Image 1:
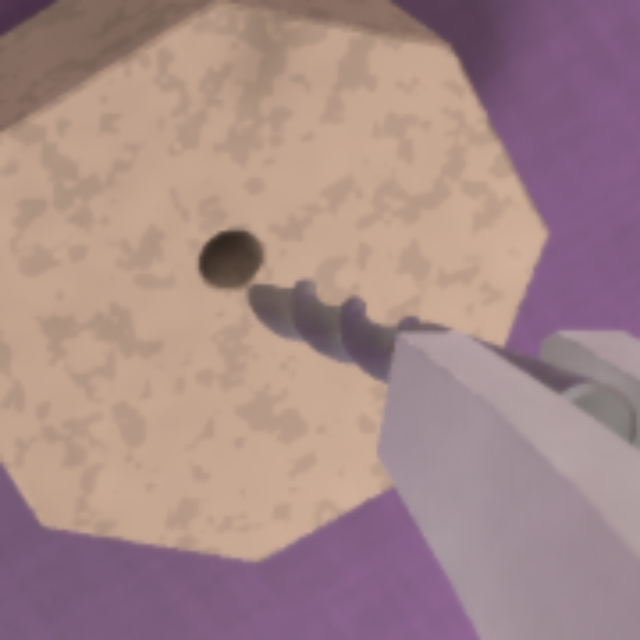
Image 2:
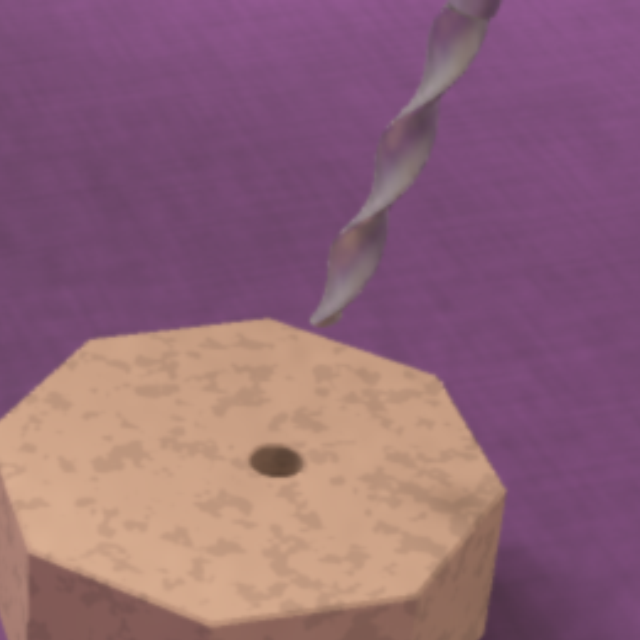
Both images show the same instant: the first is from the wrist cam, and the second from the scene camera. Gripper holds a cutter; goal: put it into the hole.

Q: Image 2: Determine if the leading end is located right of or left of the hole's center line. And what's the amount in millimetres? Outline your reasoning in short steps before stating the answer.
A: Leading end at [326, 317], hole at [277, 460]
Gap along the axis ≈ 13.3 mm
Pushed straight in, it lands at [312, 454]
Its miss has a component of 34.4 px right
Scale that way ≈ 12.39 px/mm
Offset = 34.4 / 12.39 = 2.8 mm
=> Right, 2.8 mm
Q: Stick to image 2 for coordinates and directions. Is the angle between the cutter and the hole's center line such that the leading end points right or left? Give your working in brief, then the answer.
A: Leading end at [326, 317]
20 mm back along its center line: [425, 102]
If it were straight, that would be at [349, 90]
The difference has a component of 77.4 px right
At about 13.78 px/mm, that's 77.4 / 13.78 = 5.6 mm
Its rear end leans asin(5.6 / 20) = 16° that way, so its leading end points left
=> Left
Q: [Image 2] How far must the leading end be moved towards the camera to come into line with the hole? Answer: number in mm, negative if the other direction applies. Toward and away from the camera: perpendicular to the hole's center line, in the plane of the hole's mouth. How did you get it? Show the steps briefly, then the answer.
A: Image 2: leading end at [326, 317], hole at [277, 460]
Image 1: leading end at [276, 300], hole at [232, 259]
Let g be the gap along the axis, d the offset away from image 2's camera, and s the offset to the right in image 2
s ≈ 2.8 mm
In image 2 it looks 11.4 mm out along the axis: 0.8 g + 0.59 d = 11.4
In image 1 it looks 0.4 mm across the axis (right is positive): -0.86 d + 0.51 s = 0.4
Solving: g = 13.4 mm, d = 1.2 mm
=> +1.2
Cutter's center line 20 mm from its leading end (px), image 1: [374, 339]
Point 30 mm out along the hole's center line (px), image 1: [399, 446]
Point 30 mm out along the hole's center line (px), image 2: [306, 135]
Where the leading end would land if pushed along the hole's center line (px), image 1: [209, 227]
